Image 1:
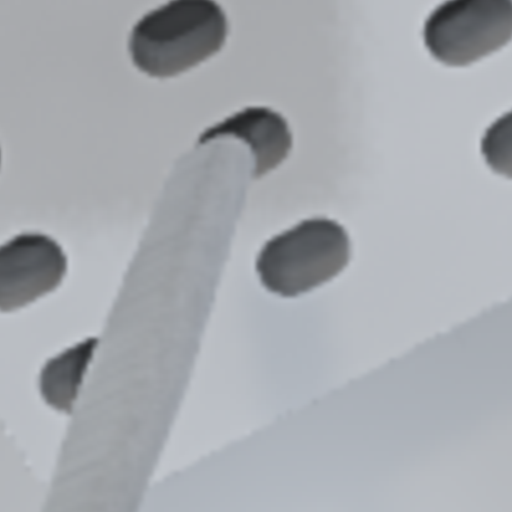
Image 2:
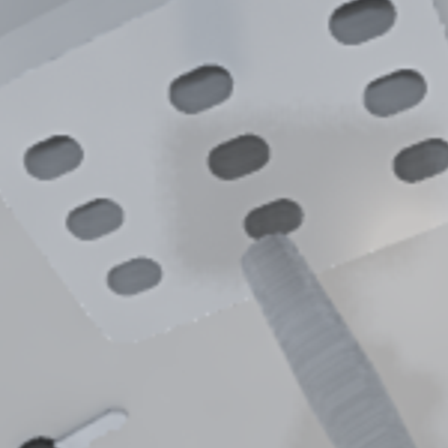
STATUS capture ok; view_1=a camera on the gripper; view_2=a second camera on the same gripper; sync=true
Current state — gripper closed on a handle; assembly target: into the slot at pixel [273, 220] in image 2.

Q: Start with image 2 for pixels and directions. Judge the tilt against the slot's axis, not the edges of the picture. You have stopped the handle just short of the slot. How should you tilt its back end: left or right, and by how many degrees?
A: Left, 12°

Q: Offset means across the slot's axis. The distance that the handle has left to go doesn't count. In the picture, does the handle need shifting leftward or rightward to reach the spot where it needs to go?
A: It needs shifting rightward.

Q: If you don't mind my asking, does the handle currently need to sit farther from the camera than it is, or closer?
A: farther

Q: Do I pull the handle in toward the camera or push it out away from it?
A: Push it out away from the camera, 11.7 mm.

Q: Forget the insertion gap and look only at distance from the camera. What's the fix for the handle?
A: Move it away from the camera.

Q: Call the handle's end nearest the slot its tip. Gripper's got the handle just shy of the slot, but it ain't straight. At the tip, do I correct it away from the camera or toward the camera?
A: Toward

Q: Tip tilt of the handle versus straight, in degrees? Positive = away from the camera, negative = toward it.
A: +11°
